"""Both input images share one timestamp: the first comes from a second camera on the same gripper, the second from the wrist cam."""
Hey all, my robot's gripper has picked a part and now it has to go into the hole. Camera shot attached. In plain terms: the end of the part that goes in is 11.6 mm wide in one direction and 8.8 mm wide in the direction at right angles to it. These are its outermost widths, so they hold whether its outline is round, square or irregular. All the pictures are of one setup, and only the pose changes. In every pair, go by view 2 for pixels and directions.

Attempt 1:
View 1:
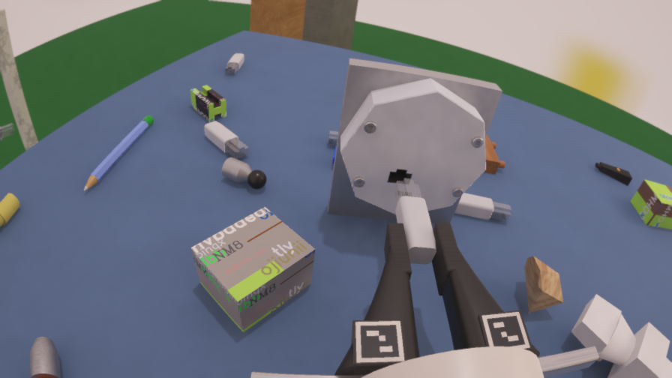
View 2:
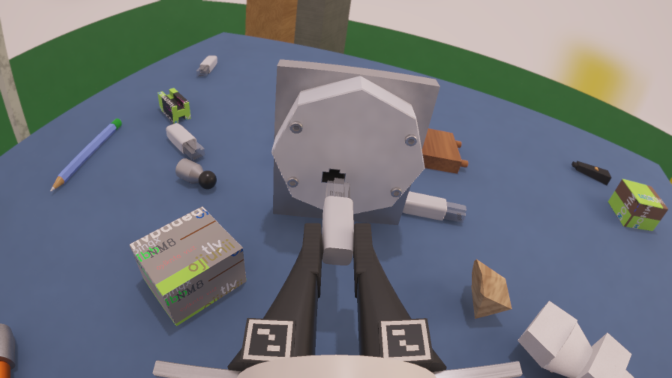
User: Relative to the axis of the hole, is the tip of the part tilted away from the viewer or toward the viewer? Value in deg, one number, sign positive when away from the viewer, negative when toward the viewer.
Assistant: 0

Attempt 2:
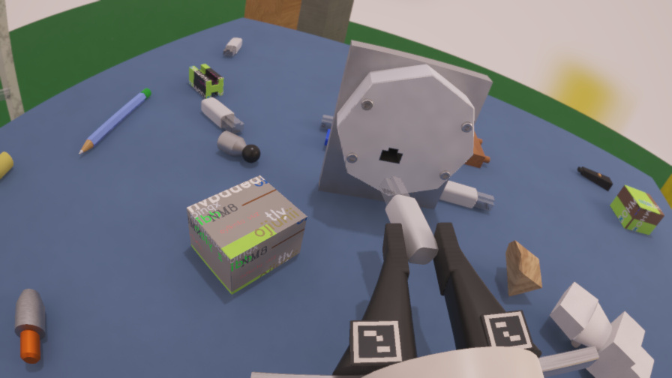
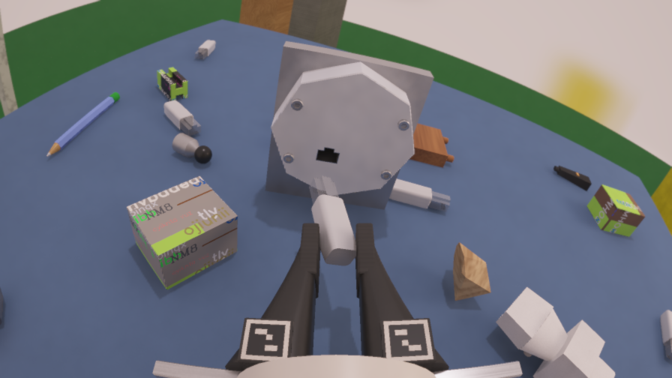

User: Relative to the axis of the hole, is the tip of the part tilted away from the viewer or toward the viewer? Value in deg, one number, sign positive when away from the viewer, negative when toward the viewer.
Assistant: -2
